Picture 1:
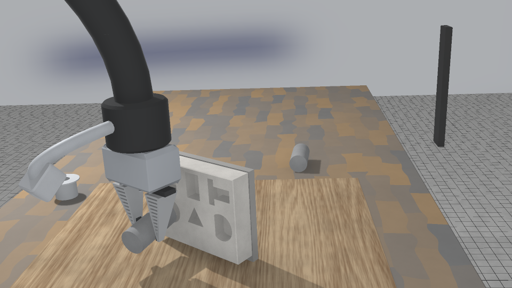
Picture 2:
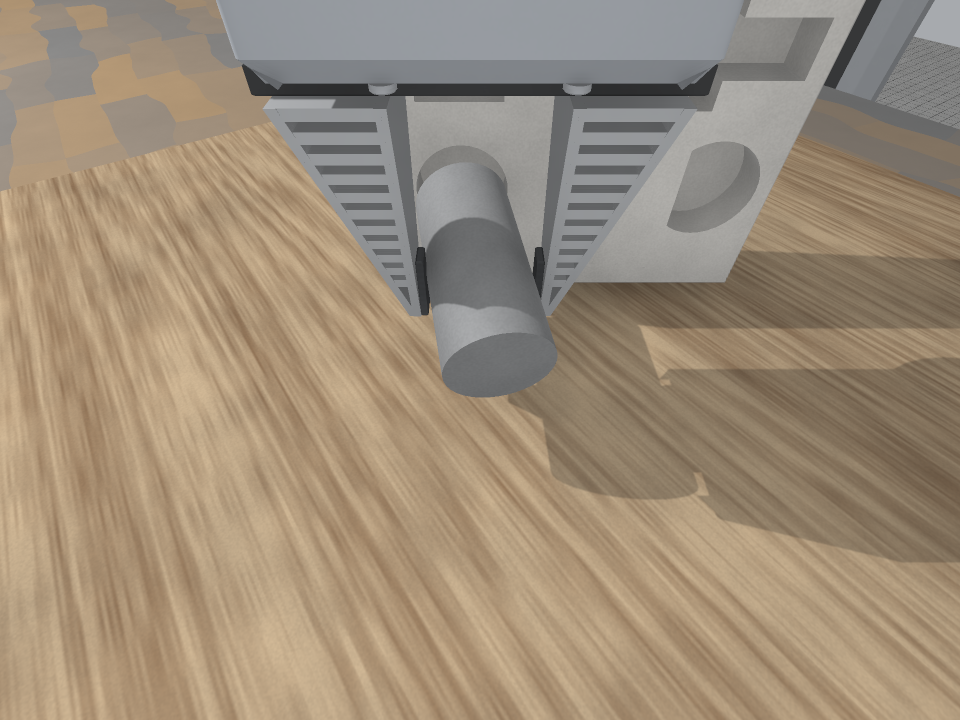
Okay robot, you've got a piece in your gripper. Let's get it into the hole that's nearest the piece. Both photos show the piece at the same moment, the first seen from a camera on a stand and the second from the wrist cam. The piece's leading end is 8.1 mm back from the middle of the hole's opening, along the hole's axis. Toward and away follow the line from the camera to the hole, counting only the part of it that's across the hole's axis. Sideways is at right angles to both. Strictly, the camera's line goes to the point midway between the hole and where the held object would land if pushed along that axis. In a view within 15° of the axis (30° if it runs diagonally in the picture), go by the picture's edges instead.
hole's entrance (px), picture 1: (171, 210)
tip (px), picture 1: (166, 212)
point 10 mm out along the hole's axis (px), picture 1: (165, 213)
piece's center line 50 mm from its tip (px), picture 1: (140, 235)
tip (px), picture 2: (461, 203)
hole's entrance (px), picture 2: (462, 190)
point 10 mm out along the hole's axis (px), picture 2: (461, 206)
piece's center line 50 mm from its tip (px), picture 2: (489, 321)
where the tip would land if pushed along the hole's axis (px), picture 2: (462, 190)
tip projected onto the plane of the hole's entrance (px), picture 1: (171, 210)
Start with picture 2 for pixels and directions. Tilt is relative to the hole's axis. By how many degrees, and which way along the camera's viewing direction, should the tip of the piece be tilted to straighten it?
7.2° away from the camera
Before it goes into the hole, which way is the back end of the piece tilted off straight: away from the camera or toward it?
The back end is tilted 7.2° away from the camera.
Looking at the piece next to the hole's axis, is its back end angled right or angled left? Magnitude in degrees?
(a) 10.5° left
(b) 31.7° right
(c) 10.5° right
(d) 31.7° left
c
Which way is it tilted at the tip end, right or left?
left
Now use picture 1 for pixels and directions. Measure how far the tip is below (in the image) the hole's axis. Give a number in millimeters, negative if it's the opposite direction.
0.0
